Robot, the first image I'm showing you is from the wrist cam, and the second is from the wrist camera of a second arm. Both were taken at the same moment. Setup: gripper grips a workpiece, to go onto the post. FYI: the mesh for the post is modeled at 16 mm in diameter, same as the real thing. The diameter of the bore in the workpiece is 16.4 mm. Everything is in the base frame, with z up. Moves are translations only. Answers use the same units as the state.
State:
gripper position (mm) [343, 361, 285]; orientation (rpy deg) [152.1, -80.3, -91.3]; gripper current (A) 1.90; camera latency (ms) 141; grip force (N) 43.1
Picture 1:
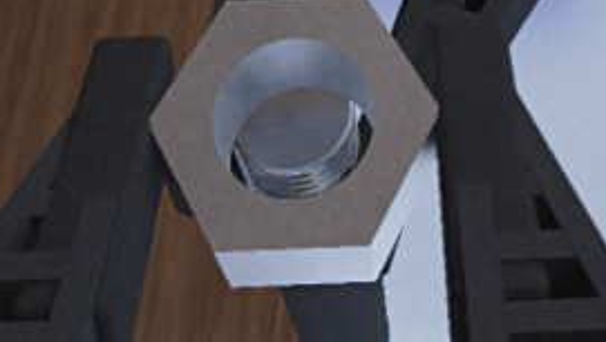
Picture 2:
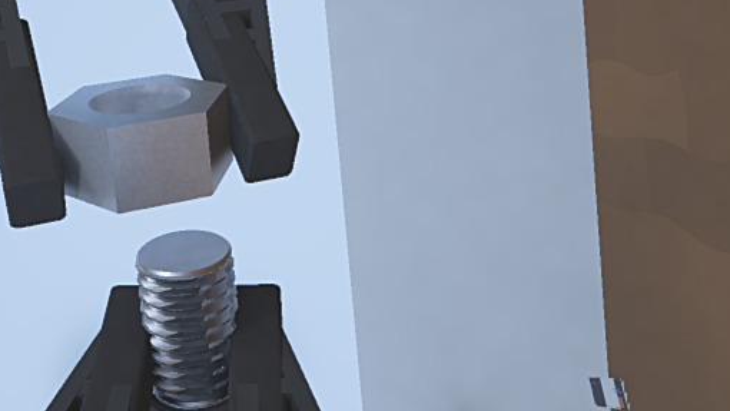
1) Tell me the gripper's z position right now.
285
